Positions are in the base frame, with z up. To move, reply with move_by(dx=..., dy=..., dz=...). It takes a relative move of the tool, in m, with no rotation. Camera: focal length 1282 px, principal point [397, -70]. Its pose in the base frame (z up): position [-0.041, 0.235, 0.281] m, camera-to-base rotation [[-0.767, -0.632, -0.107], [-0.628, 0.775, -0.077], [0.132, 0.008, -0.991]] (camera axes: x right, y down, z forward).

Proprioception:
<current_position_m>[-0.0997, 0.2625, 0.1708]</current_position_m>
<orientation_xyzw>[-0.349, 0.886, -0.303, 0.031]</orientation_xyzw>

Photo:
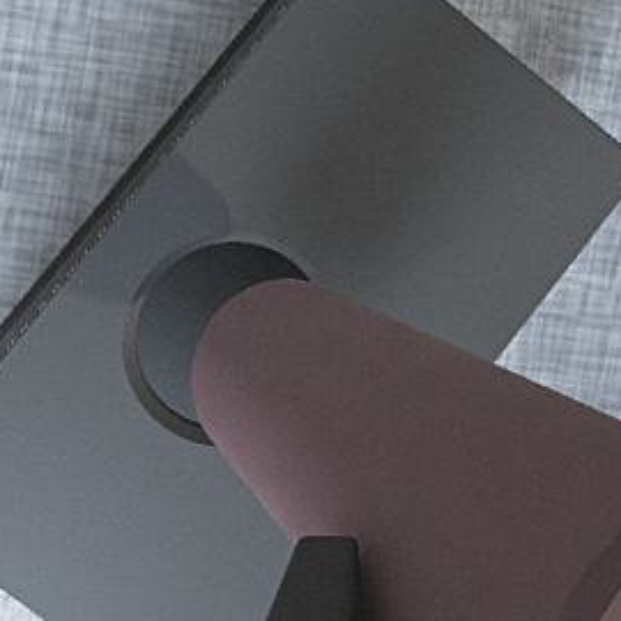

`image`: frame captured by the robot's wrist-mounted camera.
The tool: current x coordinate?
-0.0997
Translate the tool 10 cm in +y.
move_by(dx=0.0000, dy=0.1000, dz=0.0000)
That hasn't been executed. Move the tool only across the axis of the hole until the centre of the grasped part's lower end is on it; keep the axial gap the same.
move_by(dx=0.0051, dy=0.0056, dz=0.0000)
